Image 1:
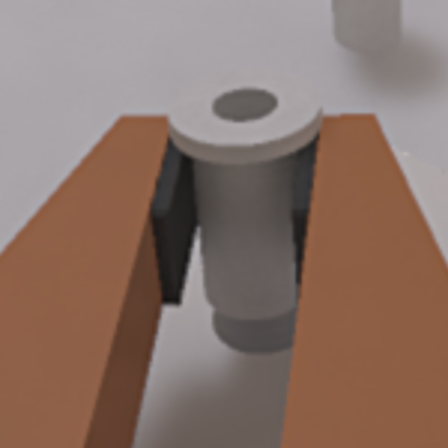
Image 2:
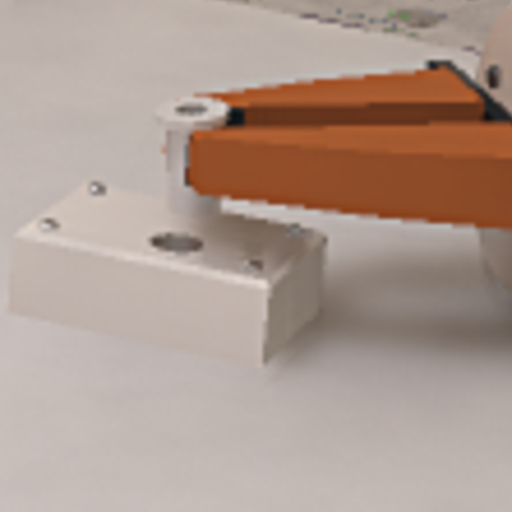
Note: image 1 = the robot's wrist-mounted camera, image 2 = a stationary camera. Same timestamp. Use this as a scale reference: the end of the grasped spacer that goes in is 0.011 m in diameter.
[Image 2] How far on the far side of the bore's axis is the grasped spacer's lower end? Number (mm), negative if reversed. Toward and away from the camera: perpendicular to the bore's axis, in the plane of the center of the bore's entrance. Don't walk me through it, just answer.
1
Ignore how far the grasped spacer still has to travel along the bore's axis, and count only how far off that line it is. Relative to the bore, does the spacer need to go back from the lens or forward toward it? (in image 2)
Forward toward the lens, 1 mm.
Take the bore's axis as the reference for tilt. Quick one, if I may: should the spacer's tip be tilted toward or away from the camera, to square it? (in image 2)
Toward
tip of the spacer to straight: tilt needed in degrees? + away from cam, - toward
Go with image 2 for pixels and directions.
-3°
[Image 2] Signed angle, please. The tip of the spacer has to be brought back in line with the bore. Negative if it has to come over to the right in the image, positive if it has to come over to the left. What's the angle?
7°
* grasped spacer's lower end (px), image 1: (258, 285)
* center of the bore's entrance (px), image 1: (264, 314)
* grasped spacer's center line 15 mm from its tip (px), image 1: (248, 158)
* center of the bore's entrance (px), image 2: (176, 243)
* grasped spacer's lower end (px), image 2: (195, 207)
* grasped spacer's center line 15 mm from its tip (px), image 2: (192, 138)
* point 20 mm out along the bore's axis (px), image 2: (184, 150)
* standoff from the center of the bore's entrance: 8 mm
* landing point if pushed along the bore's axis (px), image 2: (192, 242)
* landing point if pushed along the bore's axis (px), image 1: (263, 338)
